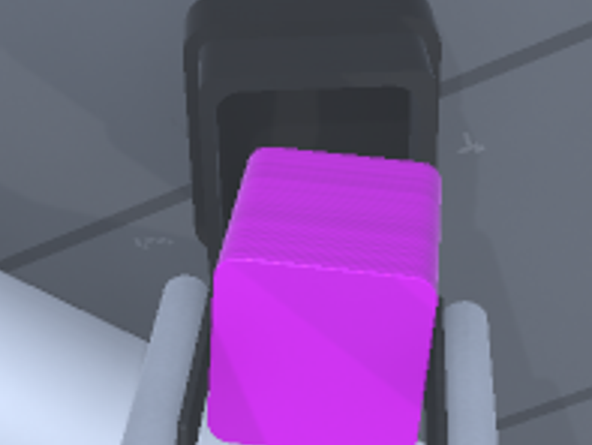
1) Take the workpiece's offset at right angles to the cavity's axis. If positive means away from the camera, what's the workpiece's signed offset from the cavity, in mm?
+6.3 mm

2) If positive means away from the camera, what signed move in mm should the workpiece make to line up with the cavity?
-6.3 mm

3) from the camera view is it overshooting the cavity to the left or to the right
to the right

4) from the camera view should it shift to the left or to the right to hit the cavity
to the left

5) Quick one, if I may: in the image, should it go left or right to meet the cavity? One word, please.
left

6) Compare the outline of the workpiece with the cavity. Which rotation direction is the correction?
Counterclockwise

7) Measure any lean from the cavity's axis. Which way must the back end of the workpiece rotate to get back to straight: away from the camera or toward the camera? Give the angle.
Away from the camera, 3°

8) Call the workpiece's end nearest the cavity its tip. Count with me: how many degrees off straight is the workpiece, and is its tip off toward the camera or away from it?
3 degrees, away from the camera.

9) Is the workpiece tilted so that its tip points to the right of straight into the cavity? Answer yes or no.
yes
